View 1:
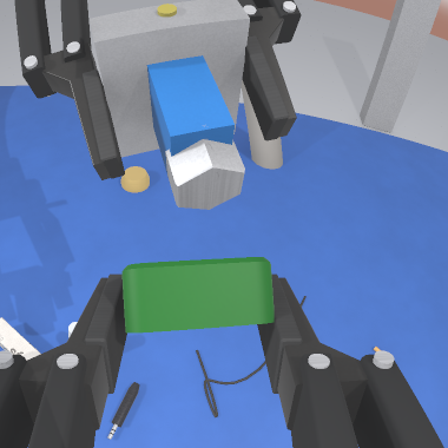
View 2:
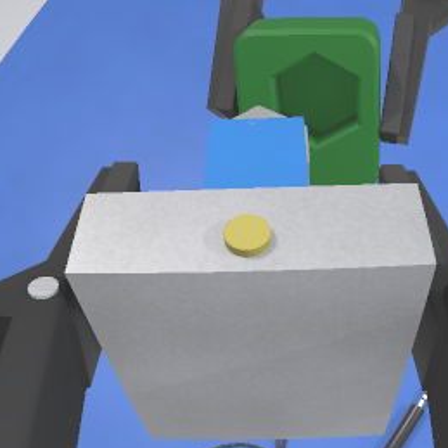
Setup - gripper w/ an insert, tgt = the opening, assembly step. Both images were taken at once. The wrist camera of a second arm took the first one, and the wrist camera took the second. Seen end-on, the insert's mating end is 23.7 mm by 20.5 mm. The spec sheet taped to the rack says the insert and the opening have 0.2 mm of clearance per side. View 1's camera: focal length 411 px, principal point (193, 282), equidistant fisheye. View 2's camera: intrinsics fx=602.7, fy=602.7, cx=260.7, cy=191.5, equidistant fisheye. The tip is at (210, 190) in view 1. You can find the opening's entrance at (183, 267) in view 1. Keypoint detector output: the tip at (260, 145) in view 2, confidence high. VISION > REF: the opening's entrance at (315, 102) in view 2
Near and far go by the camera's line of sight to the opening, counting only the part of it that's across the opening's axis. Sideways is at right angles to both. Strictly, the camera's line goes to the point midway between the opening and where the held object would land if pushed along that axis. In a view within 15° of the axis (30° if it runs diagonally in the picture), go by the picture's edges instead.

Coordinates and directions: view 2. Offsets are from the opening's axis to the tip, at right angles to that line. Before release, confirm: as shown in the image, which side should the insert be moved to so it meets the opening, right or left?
Right
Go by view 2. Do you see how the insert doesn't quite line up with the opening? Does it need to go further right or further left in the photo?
It needs to go further right.
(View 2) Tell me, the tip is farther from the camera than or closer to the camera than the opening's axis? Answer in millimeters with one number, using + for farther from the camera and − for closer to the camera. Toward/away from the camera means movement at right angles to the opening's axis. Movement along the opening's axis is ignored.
6.5
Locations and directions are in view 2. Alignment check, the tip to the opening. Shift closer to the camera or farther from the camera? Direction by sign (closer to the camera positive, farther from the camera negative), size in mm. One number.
6.5
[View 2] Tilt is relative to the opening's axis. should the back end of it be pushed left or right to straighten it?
left
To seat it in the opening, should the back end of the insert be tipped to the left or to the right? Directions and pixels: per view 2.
left
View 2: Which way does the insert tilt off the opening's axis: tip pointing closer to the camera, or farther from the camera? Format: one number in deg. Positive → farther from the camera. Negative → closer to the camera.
-13
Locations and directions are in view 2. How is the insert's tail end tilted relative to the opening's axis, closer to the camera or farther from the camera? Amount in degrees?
farther, 13°
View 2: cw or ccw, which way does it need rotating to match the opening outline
ccw
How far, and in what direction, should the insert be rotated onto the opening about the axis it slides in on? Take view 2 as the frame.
3 degrees counterclockwise
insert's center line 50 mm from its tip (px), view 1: (171, 80)
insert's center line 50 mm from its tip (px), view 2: (259, 340)
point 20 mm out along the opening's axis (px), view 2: (304, 131)
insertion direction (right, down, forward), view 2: [0.20, -0.46, 0.86]
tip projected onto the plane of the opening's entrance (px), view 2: (278, 111)
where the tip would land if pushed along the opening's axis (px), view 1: (216, 266)
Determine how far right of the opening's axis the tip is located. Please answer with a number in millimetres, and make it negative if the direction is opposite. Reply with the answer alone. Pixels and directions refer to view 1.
9.3
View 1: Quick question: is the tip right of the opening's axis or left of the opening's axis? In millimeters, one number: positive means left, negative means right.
-9.3
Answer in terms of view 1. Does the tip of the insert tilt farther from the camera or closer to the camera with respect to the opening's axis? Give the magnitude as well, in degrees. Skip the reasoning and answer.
closer, 17°
